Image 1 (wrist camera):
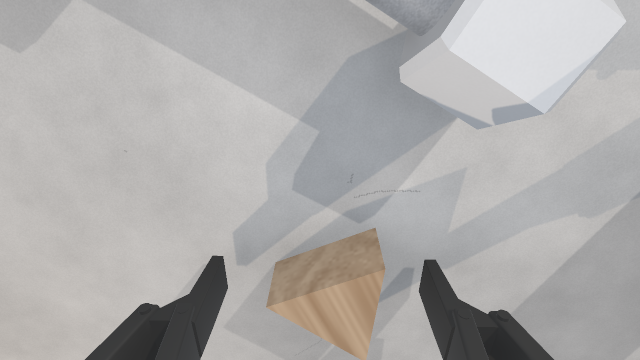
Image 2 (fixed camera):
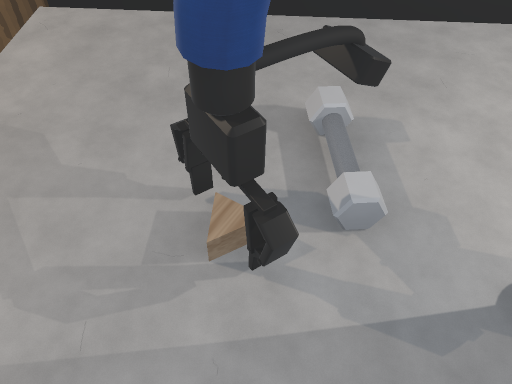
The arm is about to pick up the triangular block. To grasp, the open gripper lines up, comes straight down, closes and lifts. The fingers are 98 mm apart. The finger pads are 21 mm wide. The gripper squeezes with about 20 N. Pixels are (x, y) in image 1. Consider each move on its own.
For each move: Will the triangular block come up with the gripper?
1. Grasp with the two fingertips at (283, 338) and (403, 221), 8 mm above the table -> Yes.
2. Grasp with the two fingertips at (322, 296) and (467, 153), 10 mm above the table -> No.
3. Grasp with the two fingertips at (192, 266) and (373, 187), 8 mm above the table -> No.
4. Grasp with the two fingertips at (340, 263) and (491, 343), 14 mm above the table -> No.
